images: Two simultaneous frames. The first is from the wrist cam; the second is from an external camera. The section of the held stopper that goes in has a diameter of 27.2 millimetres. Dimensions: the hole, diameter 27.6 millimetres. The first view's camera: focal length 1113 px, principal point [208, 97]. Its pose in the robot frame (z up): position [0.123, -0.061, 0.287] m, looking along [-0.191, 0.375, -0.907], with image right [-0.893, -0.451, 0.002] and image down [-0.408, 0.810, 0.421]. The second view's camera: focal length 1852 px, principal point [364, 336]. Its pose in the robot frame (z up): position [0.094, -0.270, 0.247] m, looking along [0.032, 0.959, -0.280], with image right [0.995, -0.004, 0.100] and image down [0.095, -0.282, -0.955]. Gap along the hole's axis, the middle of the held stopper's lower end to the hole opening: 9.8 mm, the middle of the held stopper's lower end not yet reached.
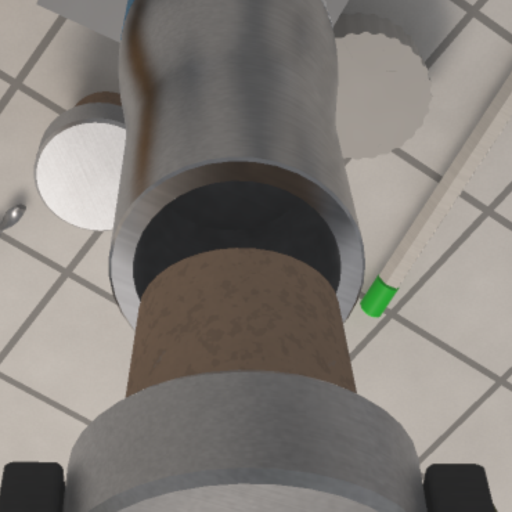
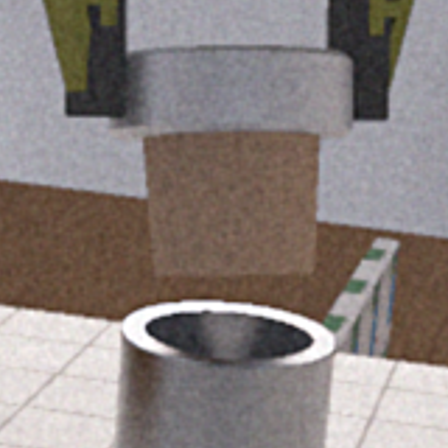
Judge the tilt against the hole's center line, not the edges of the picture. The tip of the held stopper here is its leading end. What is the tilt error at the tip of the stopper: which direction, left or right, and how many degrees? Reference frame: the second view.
Right, 6°
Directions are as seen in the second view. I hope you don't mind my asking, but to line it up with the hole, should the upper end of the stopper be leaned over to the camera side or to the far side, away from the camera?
Camera side
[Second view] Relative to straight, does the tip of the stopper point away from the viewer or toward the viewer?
toward
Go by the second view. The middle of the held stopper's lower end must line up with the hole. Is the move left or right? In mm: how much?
0 mm
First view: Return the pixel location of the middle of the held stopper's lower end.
[239, 316]
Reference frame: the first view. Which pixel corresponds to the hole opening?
[236, 271]
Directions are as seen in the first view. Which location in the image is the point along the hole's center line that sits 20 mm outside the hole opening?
[241, 369]
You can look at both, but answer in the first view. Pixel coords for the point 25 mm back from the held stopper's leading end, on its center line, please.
[243, 501]
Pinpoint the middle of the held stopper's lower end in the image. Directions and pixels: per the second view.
[234, 273]
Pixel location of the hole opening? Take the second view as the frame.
[229, 333]
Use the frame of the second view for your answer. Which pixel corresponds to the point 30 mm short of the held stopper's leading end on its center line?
[230, 81]
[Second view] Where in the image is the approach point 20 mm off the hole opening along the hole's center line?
[239, 210]
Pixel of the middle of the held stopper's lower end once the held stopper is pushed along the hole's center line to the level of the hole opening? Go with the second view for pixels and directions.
[229, 333]
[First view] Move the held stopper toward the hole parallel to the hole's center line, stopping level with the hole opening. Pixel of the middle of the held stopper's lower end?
[237, 271]
